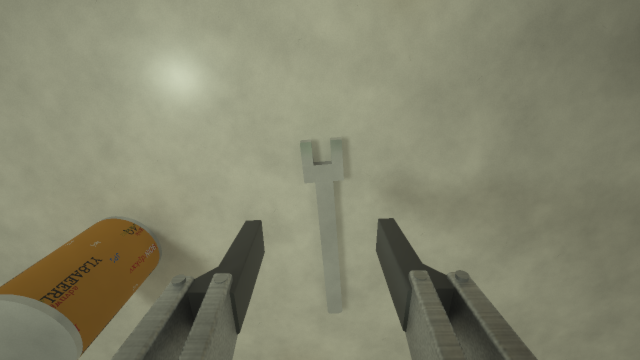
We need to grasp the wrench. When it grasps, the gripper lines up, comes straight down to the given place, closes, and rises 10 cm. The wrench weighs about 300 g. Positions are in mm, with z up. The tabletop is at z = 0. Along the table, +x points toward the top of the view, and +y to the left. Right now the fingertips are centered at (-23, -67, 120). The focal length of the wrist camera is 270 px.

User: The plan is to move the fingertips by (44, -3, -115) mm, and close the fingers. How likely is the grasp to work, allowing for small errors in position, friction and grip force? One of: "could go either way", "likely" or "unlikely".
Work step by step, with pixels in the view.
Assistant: Open fingertips: (287, 120) and (356, 119)
Their height above the table: 5 mm
Way in: clear.
Between the pads: nothing. They close 6 mm to the side of it.
Answer: unlikely

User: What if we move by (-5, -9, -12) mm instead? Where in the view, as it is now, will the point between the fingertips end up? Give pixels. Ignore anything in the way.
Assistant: (335, 232)

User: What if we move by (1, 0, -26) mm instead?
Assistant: (319, 211)

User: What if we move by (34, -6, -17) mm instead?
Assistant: (330, 165)

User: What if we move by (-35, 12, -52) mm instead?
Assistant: (303, 237)
